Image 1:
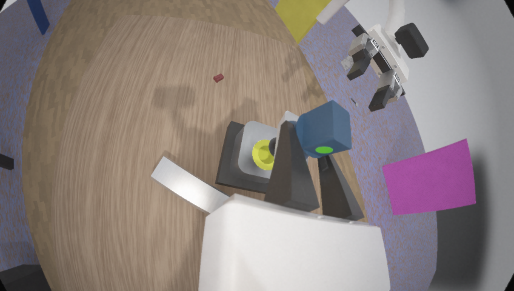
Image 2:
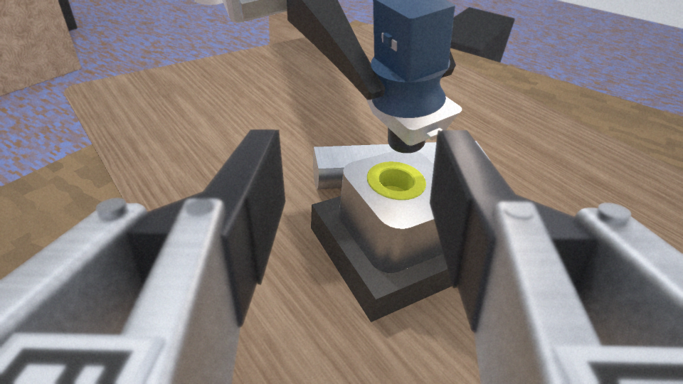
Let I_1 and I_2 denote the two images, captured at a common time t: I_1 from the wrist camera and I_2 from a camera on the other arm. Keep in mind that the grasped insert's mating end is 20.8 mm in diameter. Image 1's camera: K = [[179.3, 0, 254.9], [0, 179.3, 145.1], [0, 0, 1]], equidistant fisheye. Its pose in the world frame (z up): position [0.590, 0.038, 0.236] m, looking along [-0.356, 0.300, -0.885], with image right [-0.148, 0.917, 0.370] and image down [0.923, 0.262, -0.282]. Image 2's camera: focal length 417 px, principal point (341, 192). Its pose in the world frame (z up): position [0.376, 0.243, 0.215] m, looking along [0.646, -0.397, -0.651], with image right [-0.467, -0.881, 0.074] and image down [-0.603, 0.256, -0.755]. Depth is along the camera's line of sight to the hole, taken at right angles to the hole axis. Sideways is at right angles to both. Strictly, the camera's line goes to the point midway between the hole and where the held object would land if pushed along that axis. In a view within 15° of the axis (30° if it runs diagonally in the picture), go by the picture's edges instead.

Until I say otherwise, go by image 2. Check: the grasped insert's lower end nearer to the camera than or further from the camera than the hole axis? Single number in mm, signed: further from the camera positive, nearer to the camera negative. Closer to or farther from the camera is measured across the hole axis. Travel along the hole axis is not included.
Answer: 1.5
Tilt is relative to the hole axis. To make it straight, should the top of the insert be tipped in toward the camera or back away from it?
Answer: It should be tipped 6 degrees back away from the camera.
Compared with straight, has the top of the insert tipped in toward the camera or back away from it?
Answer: It has tipped 6 degrees in toward the camera.
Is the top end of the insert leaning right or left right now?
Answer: Left
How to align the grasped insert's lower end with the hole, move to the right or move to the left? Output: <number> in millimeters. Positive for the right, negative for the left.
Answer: -1.2
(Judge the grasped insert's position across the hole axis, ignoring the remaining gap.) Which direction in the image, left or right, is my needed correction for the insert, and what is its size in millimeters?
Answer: Left, 1.2 mm
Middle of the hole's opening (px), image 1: (267, 154)
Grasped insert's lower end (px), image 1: (276, 148)
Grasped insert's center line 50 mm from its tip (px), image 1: (314, 134)
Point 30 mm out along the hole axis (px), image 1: (280, 147)
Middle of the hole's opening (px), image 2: (396, 178)
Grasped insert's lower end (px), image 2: (406, 142)
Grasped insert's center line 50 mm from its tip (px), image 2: (410, 58)
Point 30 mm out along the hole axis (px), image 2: (405, 136)
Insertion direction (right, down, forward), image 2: [-0.07, 0.76, 0.65]
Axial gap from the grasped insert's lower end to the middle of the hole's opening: 25.7 mm
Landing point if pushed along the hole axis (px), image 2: (398, 177)
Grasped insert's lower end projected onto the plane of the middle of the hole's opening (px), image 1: (265, 154)
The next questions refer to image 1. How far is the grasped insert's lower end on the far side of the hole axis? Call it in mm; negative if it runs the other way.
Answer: -1.7
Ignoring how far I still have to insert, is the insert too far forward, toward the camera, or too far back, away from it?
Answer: It's too far forward.
